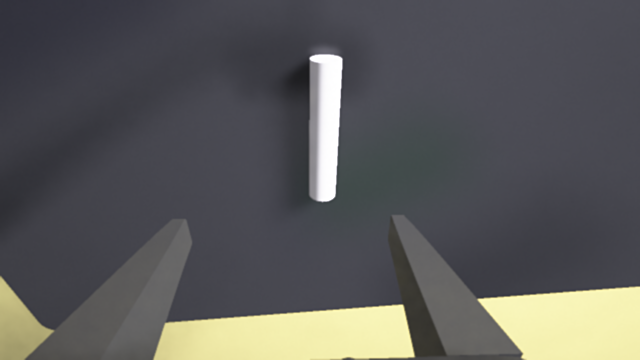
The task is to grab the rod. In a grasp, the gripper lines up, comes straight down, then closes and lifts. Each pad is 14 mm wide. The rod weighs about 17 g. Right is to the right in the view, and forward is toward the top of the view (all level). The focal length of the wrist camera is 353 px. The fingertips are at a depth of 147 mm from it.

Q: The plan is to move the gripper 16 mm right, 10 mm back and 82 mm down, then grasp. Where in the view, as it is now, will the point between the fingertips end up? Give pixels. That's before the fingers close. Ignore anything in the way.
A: (321, 155)

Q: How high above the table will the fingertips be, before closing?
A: 3 mm

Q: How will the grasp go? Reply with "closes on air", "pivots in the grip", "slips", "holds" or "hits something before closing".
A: holds

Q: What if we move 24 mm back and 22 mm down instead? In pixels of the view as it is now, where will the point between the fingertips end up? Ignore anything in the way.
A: (294, 236)

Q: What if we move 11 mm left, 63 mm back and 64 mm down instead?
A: (281, 238)
